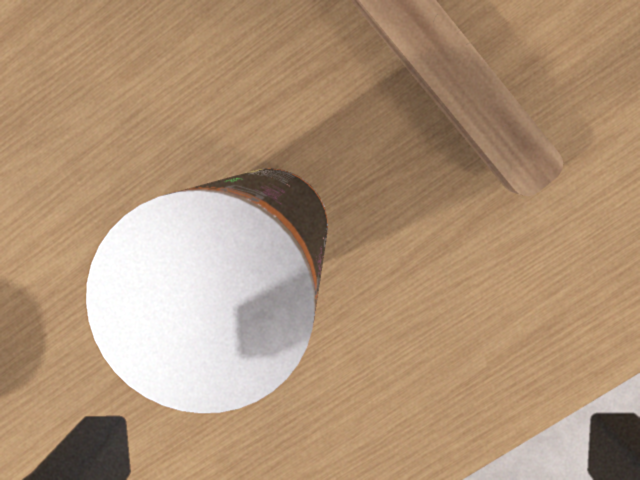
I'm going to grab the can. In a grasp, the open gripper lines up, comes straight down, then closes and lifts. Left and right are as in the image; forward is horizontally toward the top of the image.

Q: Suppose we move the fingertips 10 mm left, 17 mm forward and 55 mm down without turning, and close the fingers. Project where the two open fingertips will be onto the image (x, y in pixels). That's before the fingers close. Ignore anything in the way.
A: (163, 282) and (463, 277)

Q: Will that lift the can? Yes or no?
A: No
